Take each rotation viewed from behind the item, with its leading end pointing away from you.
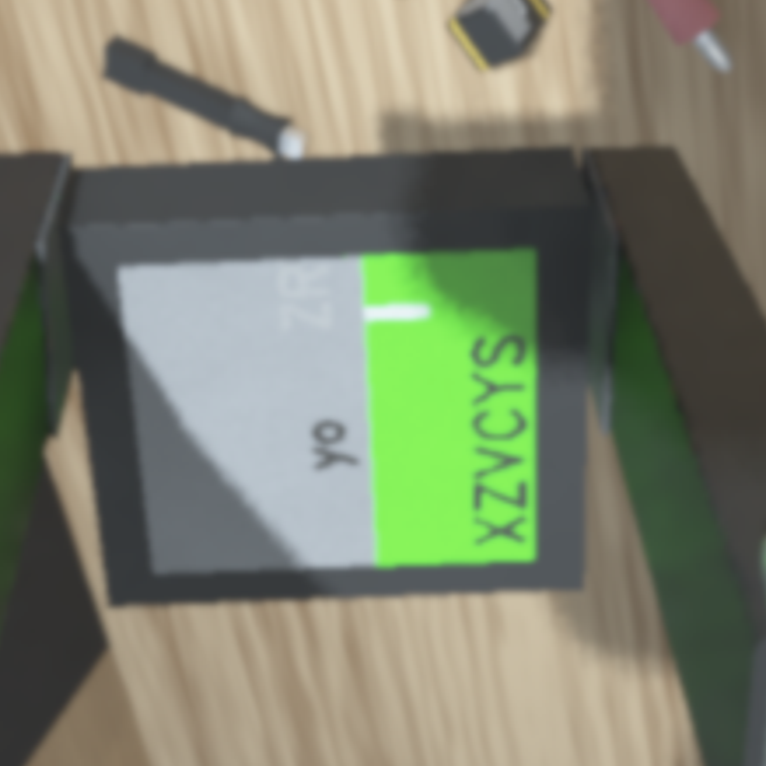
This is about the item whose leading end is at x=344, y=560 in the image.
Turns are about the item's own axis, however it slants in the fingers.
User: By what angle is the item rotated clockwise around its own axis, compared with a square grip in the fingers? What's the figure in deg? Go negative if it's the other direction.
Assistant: 0

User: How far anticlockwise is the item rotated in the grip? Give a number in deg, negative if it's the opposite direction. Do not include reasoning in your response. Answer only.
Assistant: 0
